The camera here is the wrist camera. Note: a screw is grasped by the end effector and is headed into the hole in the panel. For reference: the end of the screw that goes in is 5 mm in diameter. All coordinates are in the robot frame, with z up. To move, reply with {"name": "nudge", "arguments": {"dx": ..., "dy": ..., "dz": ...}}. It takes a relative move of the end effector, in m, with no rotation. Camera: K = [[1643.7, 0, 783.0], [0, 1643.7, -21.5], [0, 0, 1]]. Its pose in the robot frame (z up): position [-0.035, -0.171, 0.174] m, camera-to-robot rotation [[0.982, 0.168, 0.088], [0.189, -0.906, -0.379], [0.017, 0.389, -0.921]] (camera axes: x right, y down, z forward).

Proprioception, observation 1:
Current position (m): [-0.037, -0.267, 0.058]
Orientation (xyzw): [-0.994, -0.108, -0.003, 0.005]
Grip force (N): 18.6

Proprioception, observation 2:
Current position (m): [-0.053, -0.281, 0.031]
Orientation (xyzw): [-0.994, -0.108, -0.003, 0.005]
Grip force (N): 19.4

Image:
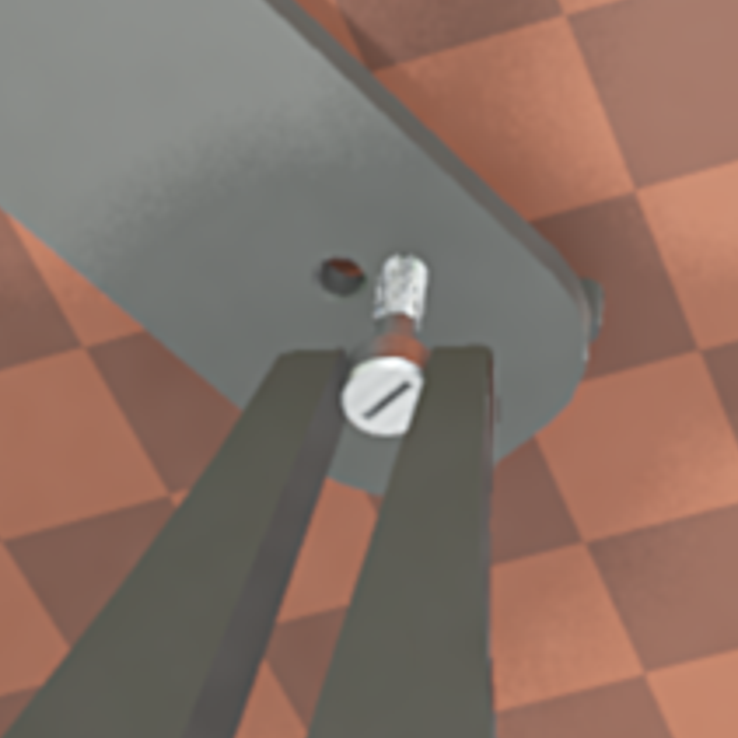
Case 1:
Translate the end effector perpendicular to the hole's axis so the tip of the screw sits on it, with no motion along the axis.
{"name": "nudge", "arguments": {"dx": -0.007, "dy": -0.003, "dz": 0.000}}
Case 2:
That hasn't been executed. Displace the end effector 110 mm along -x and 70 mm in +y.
{"name": "nudge", "arguments": {"dx": -0.110, "dy": 0.070, "dz": 0.000}}
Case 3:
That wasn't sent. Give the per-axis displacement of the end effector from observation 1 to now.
[-0.016, -0.014, -0.027]
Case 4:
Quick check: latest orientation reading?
[-0.994, -0.108, -0.003, 0.005]
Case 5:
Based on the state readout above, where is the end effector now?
[-0.053, -0.281, 0.031]
